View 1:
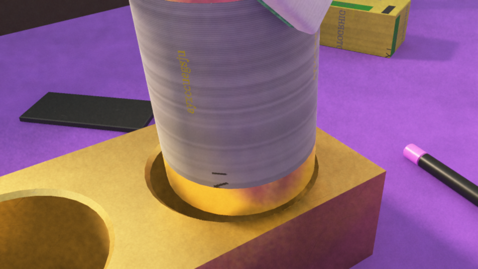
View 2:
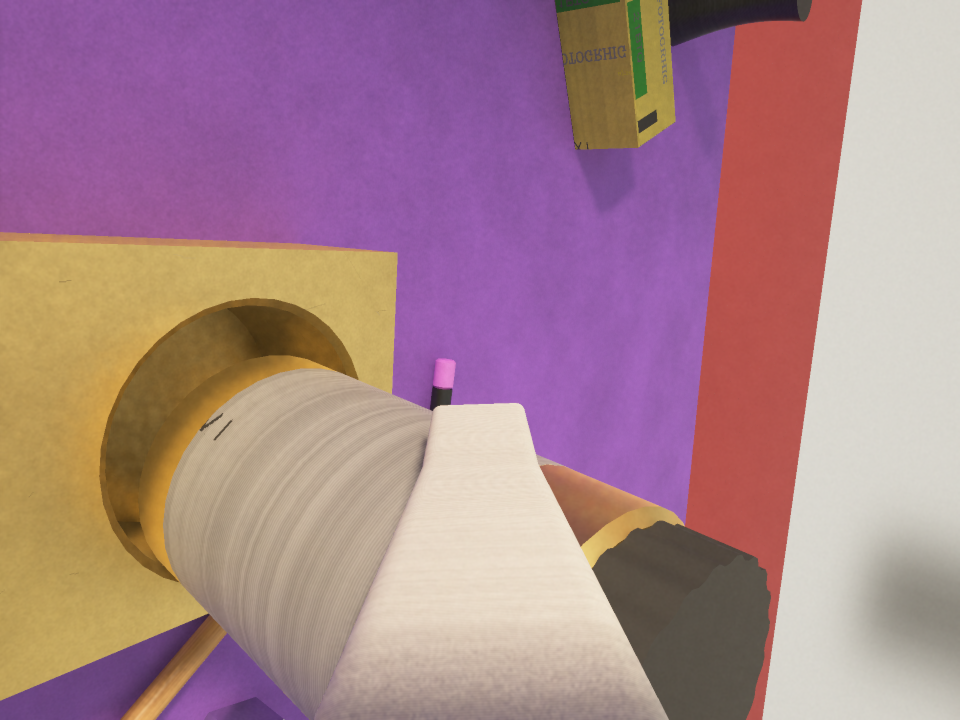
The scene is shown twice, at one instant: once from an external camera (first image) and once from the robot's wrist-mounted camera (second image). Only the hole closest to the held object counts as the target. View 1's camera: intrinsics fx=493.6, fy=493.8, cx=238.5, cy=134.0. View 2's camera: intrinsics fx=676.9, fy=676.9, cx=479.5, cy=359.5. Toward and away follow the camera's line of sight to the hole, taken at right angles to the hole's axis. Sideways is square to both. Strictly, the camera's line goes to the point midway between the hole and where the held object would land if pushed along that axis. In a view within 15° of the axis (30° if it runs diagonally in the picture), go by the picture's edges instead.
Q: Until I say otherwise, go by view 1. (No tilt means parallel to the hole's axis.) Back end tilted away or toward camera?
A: toward
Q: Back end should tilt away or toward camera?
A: away
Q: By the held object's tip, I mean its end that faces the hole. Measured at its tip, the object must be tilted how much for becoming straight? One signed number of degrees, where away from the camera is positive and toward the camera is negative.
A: -6°
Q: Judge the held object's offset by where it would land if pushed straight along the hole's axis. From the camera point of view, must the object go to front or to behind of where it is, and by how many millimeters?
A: To behind, 5.2 mm
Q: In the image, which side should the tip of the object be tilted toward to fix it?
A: Left
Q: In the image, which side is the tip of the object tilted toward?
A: Right
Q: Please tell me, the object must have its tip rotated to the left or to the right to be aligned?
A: To the left.
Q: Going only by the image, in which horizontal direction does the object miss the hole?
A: Rightward
